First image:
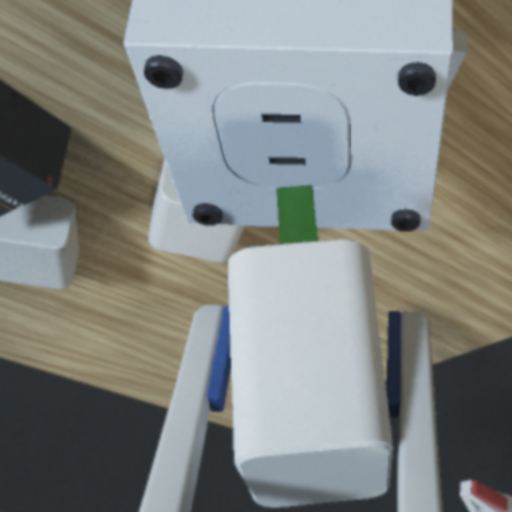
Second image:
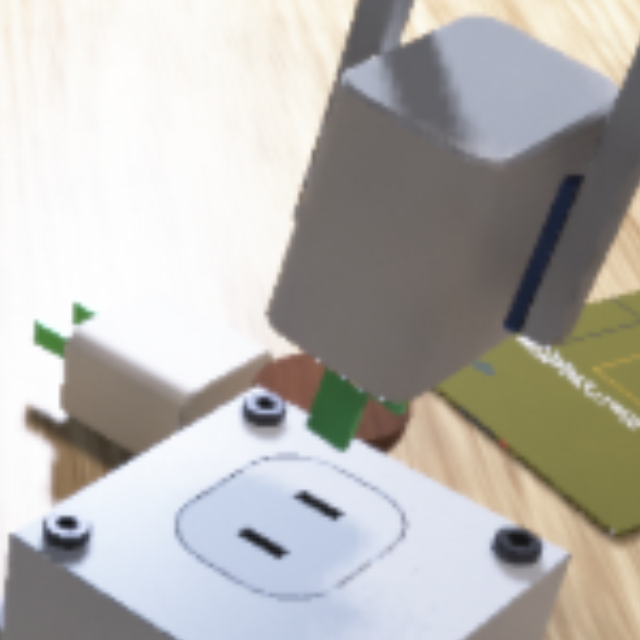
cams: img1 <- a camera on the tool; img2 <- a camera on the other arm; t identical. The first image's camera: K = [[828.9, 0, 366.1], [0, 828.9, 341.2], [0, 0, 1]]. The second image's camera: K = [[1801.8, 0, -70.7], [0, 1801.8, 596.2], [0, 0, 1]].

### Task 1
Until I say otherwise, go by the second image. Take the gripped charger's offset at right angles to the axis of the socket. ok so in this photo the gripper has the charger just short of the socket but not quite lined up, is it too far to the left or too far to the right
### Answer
too far to the right
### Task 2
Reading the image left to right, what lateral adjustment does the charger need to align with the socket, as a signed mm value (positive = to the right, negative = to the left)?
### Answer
-5 mm
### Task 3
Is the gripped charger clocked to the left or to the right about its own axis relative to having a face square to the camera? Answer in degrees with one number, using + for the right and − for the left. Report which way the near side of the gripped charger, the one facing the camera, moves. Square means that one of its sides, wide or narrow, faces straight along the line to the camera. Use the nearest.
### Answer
-24
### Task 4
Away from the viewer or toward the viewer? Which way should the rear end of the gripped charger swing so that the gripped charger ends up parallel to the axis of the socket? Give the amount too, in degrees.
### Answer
away, 4°
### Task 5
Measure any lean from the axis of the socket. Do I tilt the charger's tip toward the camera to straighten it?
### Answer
Yes.
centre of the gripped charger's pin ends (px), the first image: (297, 208)
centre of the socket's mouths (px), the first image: (284, 140)
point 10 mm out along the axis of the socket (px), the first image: (280, 183)
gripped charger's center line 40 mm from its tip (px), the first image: (314, 419)
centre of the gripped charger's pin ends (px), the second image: (354, 421)
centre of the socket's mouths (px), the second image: (291, 523)
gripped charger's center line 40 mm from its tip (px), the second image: (456, 158)
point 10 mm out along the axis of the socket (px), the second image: (303, 464)
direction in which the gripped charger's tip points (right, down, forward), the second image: [-0.13, 0.69, 0.71]
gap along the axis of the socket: 18 mm
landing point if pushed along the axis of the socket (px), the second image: (330, 526)
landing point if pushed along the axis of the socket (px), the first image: (304, 129)
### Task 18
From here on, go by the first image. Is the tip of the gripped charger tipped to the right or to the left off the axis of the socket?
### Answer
left
